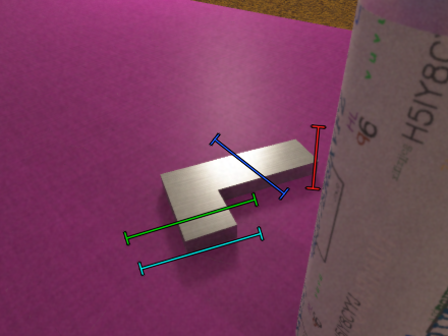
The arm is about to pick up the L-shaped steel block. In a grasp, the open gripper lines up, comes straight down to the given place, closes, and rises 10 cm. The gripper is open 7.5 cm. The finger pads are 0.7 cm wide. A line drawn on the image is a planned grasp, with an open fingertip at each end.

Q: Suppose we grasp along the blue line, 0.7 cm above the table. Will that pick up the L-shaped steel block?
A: Yes.
